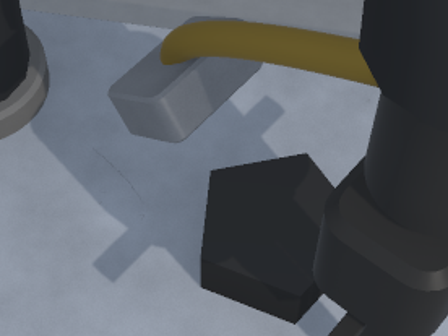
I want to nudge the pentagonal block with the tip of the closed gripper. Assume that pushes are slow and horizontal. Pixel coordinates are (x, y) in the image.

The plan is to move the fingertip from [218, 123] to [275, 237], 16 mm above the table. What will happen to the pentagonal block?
It slides along with almost no turn.
